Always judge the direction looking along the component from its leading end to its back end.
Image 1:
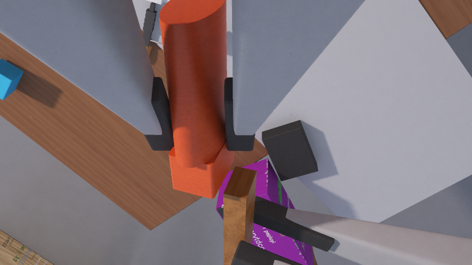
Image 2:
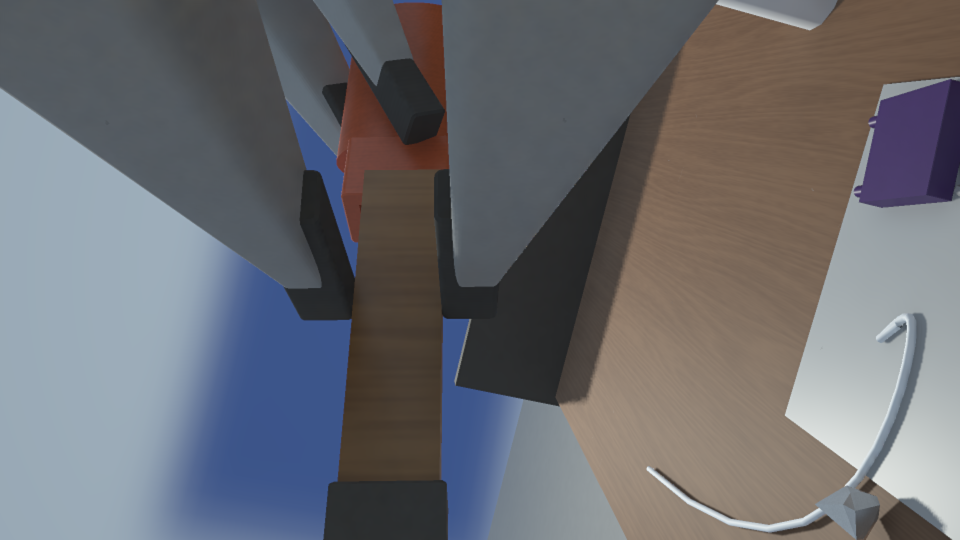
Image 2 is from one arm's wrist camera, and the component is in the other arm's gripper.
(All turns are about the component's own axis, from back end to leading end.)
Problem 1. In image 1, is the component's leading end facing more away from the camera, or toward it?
away
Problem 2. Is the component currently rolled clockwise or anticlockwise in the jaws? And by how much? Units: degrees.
anticlockwise, 19°
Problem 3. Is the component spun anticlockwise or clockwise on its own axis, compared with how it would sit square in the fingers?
anticlockwise
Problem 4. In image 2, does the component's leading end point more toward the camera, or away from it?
toward
